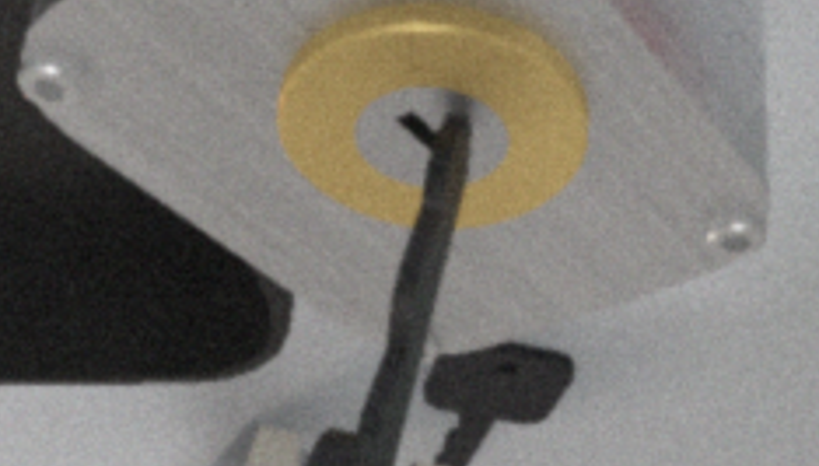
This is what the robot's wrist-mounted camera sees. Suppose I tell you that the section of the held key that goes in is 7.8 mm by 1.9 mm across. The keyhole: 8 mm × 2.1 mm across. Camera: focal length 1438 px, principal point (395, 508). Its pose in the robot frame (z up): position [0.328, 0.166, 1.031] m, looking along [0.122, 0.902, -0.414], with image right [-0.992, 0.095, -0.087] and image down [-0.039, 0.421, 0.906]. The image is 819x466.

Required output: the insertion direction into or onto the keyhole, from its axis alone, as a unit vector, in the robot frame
[0.00, 0.00, -1.00]
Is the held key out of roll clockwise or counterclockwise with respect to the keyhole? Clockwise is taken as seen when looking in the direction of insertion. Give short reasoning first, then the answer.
Across its leading end, its midline runs from (449, 119) to (470, 122)
Matched to the keyhole, that would run from (451, 122) to (468, 120)
So it's rolled about 31° clockwise
Answer: clockwise
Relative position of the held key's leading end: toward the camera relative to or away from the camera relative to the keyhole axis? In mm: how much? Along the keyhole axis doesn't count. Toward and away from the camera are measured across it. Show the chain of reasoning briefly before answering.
Leading end at (459, 121), keyhole at (431, 139)
Gap along the axis ≈ 0.6 mm
Pushed straight in, it lands at (460, 115)
Its miss has a component of 26.0 px toward the camera
Scale that way ≈ 7.47 px/mm
Offset = 26.0 / 7.47 = 3.5 mm
Answer: toward, 3.5 mm
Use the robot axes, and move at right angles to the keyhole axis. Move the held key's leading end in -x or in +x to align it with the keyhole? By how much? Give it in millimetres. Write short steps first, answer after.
Move right ≈ -2.3 mm, along [-0.99, 0.12, 0.00]
Move away from the camera ≈ 3.5 mm, along [0.12, 0.99, 0.00]
x: -2.3 × -0.99 + 3.5 × 0.12 = 2.7 mm
Answer: +x, 2.7 mm
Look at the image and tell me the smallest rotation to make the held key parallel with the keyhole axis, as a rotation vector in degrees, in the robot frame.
[13, -11, 0]
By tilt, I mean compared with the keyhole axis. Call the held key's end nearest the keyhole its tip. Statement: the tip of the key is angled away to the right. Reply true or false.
true
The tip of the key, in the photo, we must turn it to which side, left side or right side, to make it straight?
left
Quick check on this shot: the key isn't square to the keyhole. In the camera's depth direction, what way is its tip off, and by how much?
Toward the camera, 14°
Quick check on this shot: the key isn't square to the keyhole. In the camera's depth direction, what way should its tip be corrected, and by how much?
Away from the camera, 14°
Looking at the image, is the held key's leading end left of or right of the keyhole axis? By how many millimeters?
right, 2.3 mm
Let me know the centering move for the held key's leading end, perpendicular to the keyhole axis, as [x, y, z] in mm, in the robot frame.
[2.8, 3.2, 0.0]
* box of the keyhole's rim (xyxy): [394, 110, 467, 167]
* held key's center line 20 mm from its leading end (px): (404, 337)
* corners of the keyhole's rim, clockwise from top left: (394, 118), (412, 110), (467, 159), (449, 167)
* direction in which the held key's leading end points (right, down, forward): [0.24, -0.96, 0.17]
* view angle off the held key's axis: 65°
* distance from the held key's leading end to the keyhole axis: 4.2 mm
